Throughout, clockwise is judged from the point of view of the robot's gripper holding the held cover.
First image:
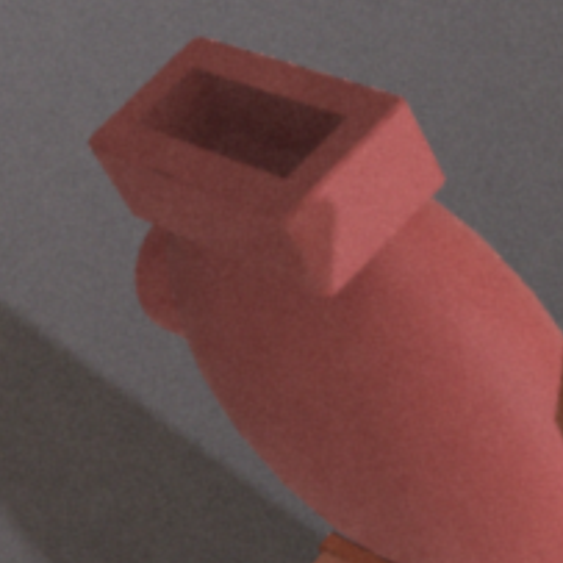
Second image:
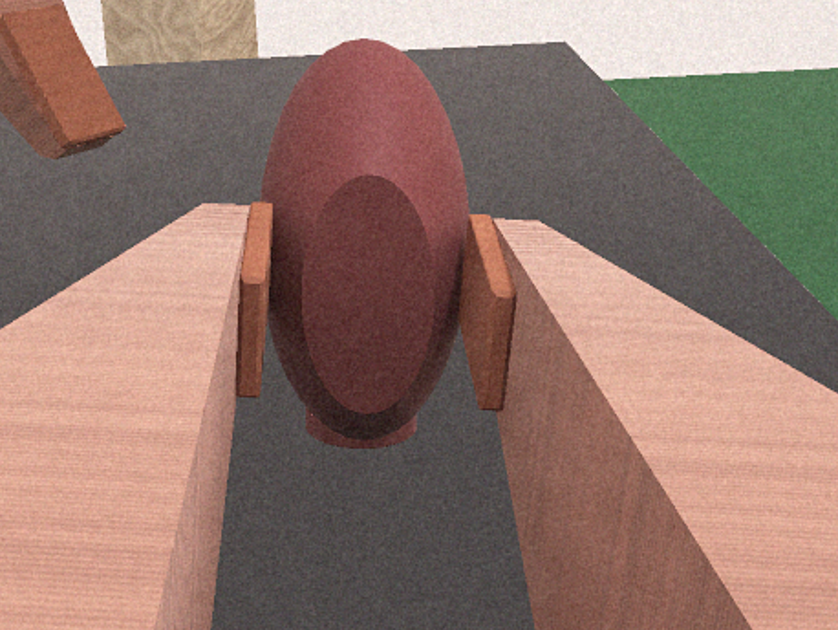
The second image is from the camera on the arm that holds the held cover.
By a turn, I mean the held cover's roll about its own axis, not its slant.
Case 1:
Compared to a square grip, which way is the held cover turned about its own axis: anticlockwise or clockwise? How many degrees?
anticlockwise, 3°
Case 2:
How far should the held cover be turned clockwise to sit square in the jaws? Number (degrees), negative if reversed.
+3
